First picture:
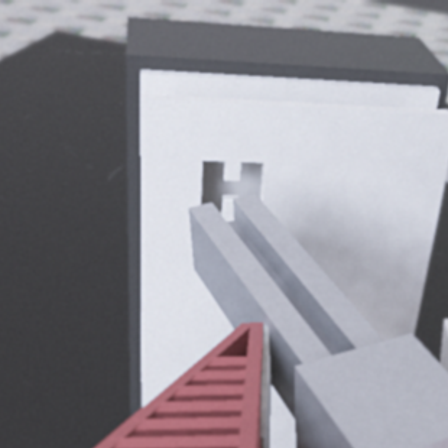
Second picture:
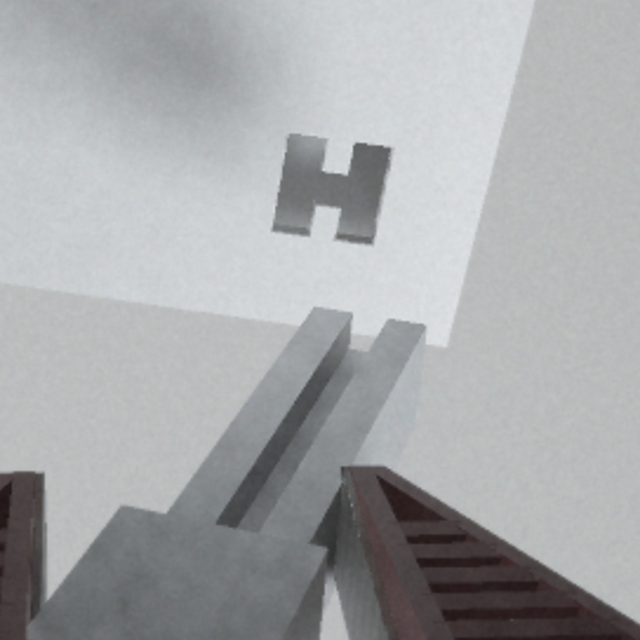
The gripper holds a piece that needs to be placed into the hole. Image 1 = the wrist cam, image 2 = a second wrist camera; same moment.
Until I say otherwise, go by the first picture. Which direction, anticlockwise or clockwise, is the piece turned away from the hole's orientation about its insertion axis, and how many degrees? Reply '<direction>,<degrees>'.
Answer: anticlockwise,6
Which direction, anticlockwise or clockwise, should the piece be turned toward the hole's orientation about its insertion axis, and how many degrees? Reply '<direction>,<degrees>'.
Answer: clockwise,6
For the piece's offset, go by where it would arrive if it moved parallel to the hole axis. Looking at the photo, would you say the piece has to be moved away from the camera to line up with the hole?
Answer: Yes
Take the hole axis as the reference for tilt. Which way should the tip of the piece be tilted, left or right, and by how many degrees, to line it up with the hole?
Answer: Right, 16 degrees
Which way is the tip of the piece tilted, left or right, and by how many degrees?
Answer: Left, 16 degrees
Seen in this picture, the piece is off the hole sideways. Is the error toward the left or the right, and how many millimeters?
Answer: Toward the left, 2.4 mm
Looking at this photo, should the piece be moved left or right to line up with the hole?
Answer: It should be moved right.
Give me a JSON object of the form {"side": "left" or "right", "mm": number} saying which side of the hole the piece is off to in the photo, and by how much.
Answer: {"side": "left", "mm": 2.4}
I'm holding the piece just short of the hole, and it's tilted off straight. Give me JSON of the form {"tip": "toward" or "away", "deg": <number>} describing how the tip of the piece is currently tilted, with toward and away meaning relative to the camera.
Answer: {"tip": "toward", "deg": 4}
